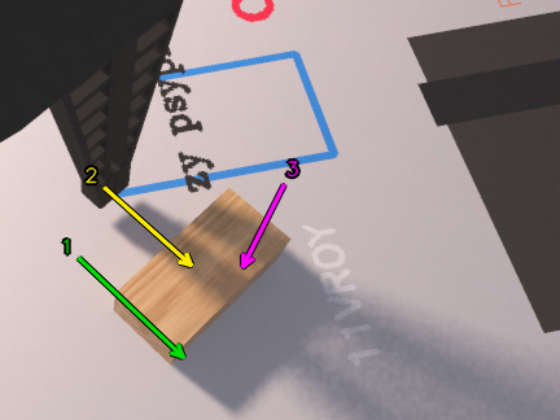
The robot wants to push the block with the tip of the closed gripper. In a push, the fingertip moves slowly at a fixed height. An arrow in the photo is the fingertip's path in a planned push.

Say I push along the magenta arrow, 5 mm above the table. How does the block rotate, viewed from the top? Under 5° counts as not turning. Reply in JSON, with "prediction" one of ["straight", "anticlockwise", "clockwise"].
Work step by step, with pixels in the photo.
The push goes from [283, 185] to [243, 266].
In the photo, it goes mostly down.
The center of mass is at [200, 275]. Projected to the push's height, it's at [198, 279].
The push's line passes right of the center of mass.
Pushing down, right of the center of mass, turns it clockwise.
Answer: {"prediction": "clockwise"}
